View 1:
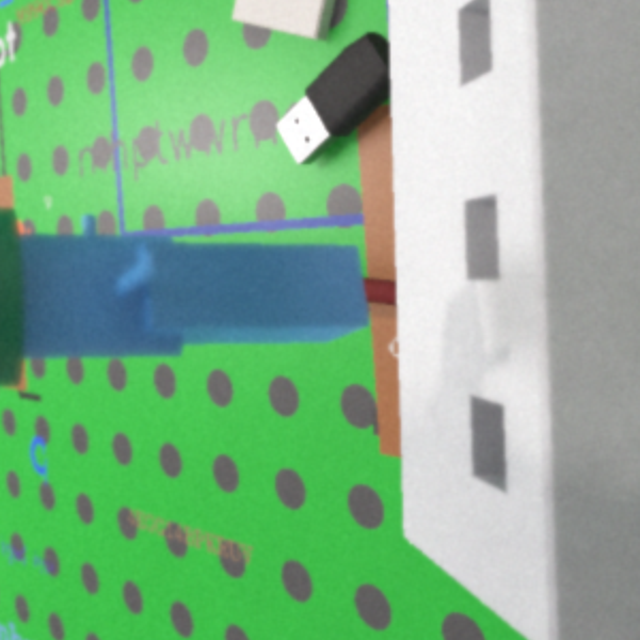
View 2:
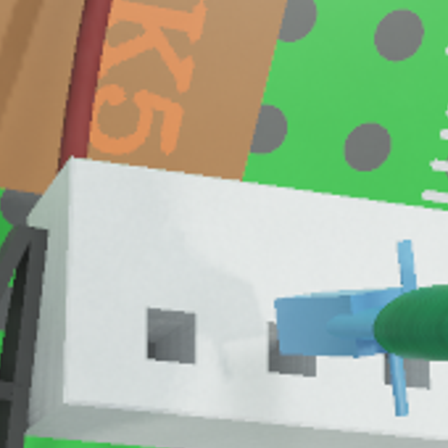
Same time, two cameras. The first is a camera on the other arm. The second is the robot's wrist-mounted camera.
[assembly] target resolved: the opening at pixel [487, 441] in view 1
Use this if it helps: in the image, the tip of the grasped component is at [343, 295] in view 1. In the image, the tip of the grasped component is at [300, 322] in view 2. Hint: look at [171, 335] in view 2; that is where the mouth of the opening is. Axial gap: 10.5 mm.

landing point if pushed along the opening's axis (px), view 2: [259, 346]
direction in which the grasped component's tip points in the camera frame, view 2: [-0.23, -0.02, 0.97]
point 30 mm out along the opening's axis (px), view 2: [289, 253]
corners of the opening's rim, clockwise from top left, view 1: [469, 394], [504, 404], [507, 494], [472, 476]
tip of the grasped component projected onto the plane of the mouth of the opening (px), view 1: [483, 293]

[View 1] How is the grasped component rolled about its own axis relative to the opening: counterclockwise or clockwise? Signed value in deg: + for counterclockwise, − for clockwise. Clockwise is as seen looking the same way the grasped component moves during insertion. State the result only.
14.4

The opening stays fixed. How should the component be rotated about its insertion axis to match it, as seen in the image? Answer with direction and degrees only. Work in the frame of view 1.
clockwise 14.4 degrees

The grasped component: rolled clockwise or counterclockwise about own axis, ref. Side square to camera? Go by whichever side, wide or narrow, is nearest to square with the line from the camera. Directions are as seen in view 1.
counterclockwise
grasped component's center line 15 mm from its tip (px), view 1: [158, 294]

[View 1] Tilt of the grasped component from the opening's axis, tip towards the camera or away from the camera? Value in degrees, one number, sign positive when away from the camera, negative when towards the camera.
15.6

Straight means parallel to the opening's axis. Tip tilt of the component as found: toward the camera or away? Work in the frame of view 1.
As found, the tip is tilted 15.6° away from the camera.
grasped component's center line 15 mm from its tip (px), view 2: [372, 322]

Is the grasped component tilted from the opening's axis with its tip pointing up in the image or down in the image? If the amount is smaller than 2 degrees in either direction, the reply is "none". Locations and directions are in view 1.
none
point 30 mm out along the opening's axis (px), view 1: [92, 444]
